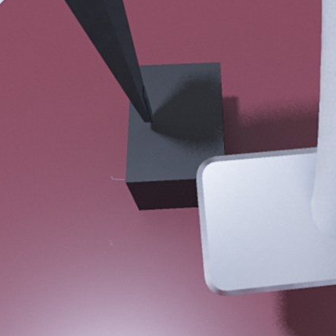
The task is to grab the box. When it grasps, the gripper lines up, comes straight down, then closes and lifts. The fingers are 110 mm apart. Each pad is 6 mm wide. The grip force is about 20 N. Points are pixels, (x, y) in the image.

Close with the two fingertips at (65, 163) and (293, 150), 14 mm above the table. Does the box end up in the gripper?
Yes.
